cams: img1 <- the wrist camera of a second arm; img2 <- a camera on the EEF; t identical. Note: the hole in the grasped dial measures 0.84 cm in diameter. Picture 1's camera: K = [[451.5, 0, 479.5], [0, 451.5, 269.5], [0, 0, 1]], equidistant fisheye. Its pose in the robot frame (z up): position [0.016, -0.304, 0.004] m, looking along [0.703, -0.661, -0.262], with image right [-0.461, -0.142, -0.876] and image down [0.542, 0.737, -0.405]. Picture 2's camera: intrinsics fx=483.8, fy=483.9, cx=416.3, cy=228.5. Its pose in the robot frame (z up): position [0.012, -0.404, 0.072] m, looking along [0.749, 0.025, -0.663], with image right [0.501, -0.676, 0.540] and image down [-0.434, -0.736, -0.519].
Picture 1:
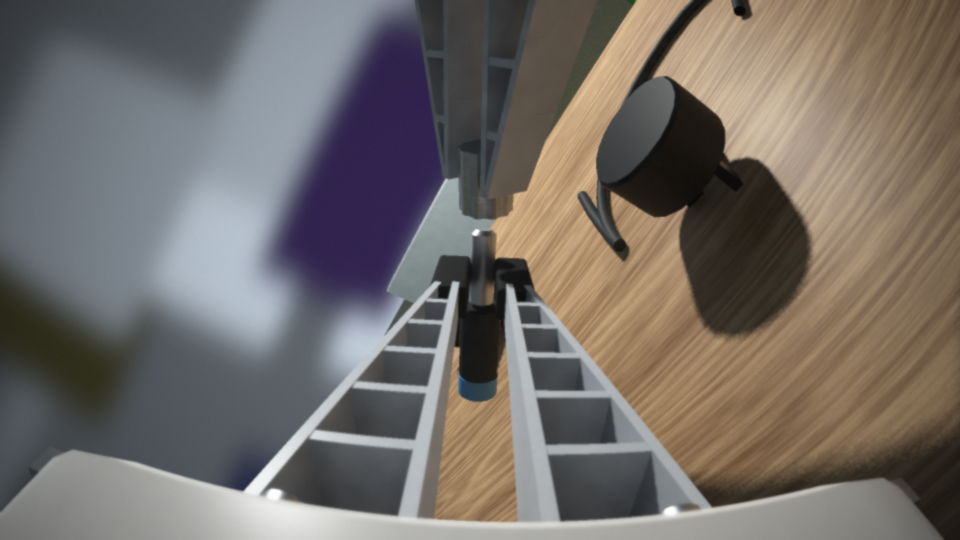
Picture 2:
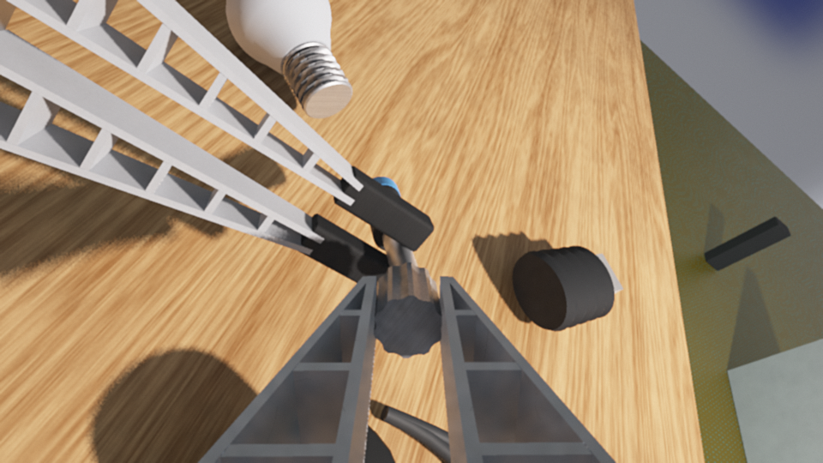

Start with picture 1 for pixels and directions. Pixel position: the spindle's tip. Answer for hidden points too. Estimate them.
(484, 229)
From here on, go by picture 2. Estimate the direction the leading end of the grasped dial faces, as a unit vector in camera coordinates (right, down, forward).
[-0.05, -0.31, 0.95]
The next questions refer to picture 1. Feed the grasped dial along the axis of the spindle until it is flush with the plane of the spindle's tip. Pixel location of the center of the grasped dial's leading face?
(485, 230)
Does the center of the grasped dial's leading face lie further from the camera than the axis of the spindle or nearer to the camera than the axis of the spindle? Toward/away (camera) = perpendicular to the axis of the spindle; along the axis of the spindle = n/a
Nearer
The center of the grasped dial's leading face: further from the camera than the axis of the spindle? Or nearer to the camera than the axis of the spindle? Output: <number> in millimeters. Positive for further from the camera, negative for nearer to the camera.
-1.8
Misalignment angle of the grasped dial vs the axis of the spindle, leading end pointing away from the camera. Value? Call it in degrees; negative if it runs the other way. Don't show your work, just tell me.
+13
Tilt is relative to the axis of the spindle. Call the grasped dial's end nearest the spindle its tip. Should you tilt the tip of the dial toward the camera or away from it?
toward
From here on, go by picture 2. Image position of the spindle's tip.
(407, 278)
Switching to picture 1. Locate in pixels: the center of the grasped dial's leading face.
(486, 208)
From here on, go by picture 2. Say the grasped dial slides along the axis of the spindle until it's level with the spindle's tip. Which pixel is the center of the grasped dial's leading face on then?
(402, 276)
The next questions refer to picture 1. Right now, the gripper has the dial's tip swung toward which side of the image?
Right
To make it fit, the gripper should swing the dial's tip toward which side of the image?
Left
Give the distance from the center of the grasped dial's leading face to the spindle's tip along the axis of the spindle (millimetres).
7.0 mm
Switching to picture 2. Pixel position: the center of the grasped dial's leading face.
(406, 290)
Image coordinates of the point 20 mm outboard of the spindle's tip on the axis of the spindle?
(421, 322)
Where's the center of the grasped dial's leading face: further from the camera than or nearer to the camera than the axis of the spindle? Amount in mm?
Nearer, 1.2 mm
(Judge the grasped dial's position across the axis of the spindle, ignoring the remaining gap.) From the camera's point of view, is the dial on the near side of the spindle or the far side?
The near side.
